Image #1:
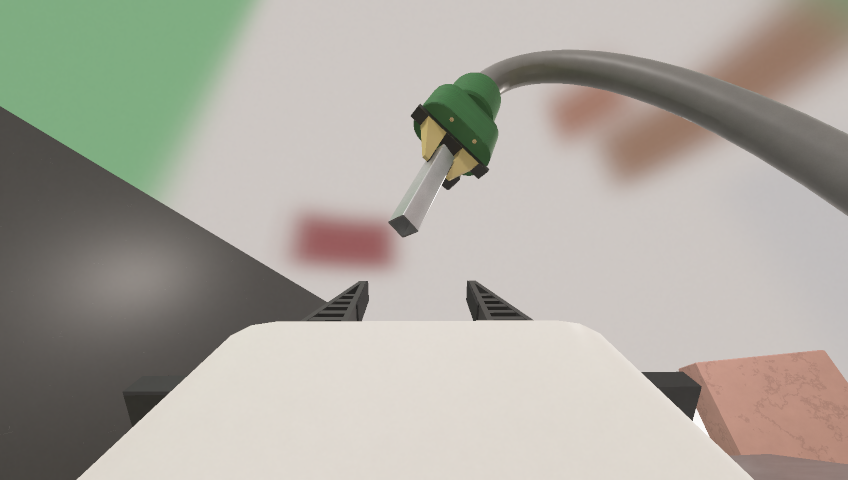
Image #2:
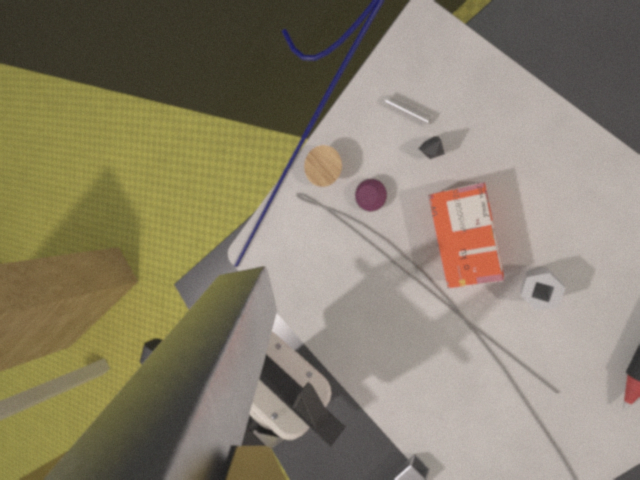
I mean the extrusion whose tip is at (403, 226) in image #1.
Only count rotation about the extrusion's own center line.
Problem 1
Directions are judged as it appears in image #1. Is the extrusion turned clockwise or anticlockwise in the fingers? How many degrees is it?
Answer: Clockwise, 12°

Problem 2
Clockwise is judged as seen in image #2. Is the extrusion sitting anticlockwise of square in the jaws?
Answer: Yes
